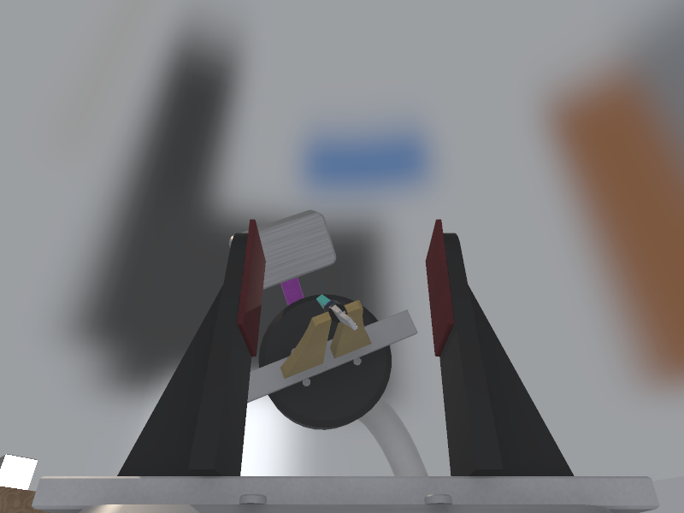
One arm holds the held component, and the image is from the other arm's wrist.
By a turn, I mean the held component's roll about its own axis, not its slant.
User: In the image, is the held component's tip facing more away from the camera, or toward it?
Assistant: toward
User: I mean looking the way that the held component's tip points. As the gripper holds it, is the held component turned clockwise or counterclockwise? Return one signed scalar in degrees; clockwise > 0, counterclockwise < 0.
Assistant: 17
